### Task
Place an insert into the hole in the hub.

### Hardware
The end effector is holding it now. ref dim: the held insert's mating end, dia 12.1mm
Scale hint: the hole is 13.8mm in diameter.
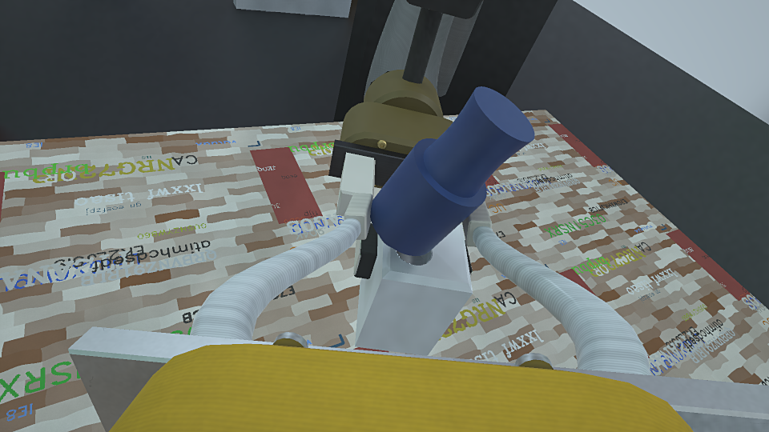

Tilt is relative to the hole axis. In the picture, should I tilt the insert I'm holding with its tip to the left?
No
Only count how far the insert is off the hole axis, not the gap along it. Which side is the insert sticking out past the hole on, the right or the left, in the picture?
left
